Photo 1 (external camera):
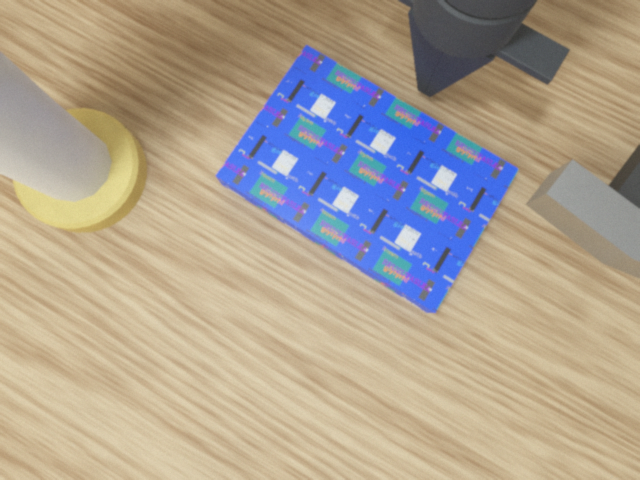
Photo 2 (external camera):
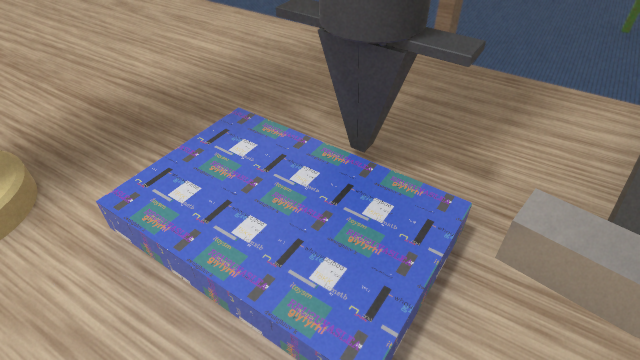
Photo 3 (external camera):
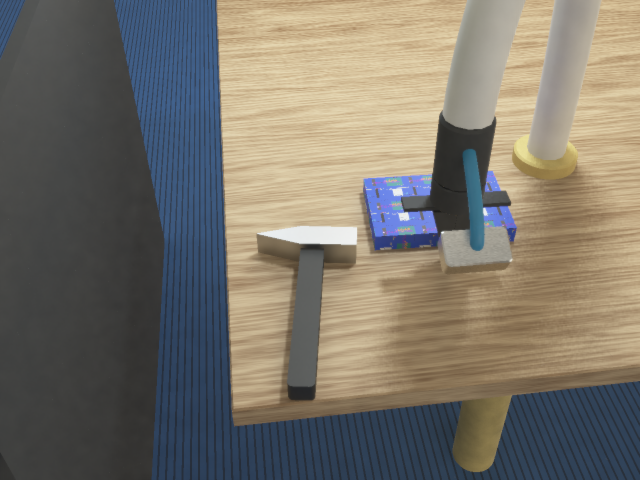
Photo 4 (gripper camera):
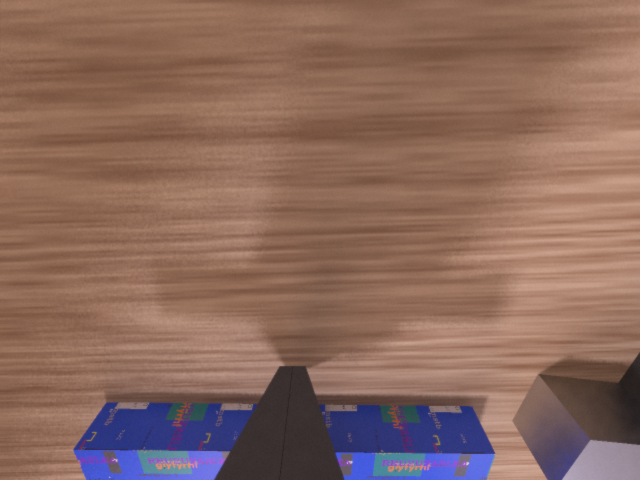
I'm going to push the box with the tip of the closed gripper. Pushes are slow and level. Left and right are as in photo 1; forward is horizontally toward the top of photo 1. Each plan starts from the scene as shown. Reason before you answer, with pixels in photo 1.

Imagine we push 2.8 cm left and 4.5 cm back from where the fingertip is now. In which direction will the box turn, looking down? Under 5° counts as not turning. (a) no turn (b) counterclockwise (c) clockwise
Center of mass: [366, 177]
Path: [427, 87] to [392, 143]
Looking along the push, its line passes 0.3 cm left of the center of mass.
That leaves almost no lever to turn it.
Answer: a

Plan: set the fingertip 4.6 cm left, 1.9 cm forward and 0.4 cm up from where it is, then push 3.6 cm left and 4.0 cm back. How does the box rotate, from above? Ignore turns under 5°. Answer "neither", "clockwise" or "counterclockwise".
Center of mass: [366, 177]
Path: [367, 61] to [319, 110]
Looking along the push, its line passes 6.0 cm right of the center of mass.
Pushing on the right turns it counterclockwise.
Answer: counterclockwise

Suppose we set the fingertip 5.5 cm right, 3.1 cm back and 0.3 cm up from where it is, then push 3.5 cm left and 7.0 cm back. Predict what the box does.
Center of mass: [366, 177]
Path: [503, 125] to [461, 216]
Looking along the push, its line passes 7.4 cm left of the center of mass.
Pushing on the left turns it clockwise.
Answer: It slides, and turns clockwise by about 20° (seen from above).

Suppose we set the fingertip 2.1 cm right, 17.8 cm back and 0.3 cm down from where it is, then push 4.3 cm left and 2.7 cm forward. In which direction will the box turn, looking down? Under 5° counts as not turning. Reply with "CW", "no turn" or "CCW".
Center of mass: [366, 177]
Path: [465, 324] to [404, 286]
Looking along the push, its line passes 5.2 cm left of the center of mass.
Pushing on the left turns it clockwise.
Answer: CW

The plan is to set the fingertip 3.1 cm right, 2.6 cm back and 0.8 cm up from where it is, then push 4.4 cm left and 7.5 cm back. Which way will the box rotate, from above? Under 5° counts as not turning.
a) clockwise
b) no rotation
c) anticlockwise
Center of mass: [366, 177]
Path: [474, 115] to [418, 215]
Looking along the push, its line passes 4.6 cm left of the center of mass.
Pushing on the left turns it clockwise.
Answer: a
